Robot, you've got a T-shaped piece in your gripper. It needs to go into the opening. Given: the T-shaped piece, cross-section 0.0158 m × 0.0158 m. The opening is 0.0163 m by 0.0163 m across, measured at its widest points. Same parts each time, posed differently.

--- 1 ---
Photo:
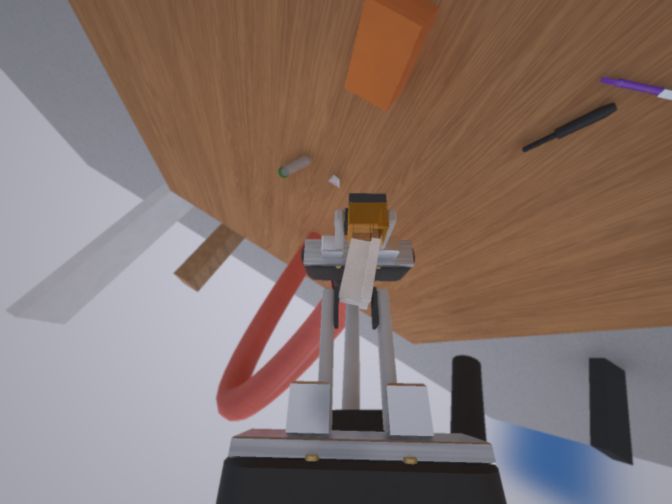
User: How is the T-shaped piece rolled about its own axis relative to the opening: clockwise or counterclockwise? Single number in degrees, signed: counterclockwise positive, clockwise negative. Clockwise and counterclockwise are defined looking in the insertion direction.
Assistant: 0

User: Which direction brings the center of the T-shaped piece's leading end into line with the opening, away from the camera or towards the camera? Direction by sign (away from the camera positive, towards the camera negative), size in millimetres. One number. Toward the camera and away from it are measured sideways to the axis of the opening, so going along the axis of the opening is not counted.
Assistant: 2
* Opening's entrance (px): (367, 237)

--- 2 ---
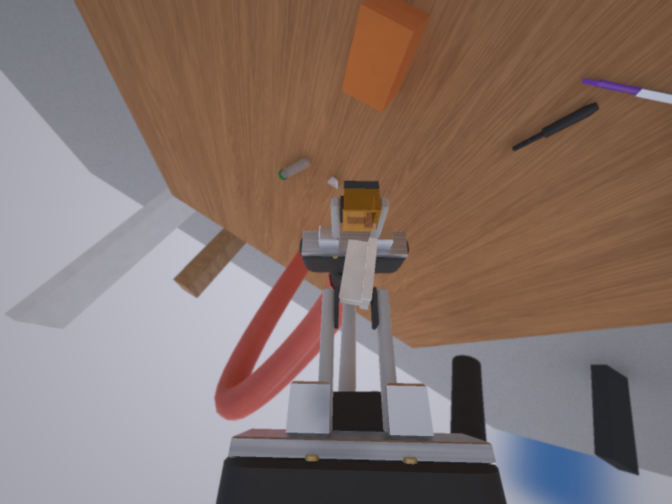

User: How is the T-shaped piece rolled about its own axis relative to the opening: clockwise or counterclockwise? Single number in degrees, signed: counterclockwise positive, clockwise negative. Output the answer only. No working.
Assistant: 0

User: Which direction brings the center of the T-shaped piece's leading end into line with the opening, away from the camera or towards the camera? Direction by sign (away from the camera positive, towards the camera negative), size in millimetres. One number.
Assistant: 3
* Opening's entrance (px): (361, 221)

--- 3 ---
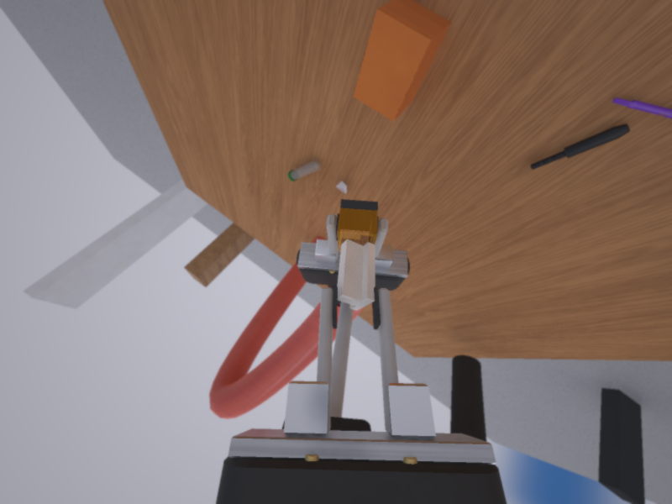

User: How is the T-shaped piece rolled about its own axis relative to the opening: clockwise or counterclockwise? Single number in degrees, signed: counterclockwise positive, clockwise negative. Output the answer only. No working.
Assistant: -29

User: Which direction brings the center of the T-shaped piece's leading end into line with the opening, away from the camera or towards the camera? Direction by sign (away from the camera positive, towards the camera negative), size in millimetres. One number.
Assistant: 0
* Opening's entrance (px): (355, 243)

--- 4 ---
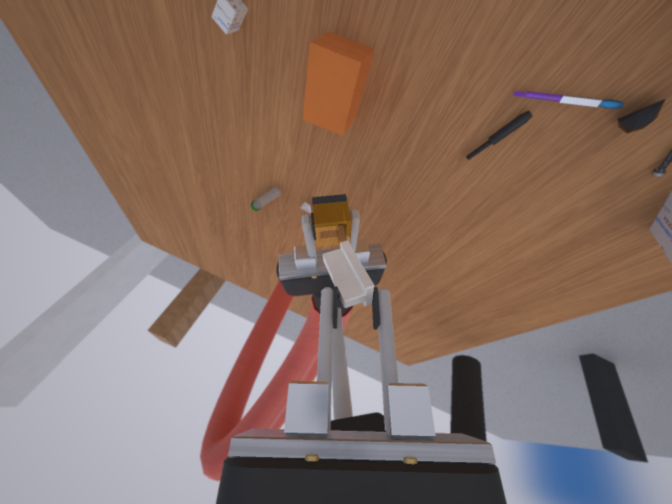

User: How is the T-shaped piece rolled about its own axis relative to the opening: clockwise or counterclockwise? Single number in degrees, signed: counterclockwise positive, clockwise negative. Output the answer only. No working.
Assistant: 0

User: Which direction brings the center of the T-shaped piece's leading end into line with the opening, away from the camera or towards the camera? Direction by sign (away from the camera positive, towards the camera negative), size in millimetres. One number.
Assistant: -2
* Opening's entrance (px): (333, 234)

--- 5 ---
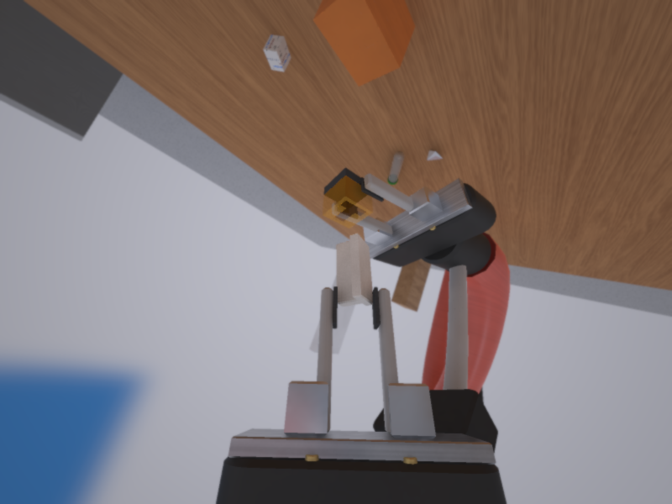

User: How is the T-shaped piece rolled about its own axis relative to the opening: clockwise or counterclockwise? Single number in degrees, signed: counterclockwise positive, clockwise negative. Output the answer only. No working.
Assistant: -23

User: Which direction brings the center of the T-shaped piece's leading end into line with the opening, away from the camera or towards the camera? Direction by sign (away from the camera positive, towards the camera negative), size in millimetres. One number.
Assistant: -2
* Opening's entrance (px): (347, 214)
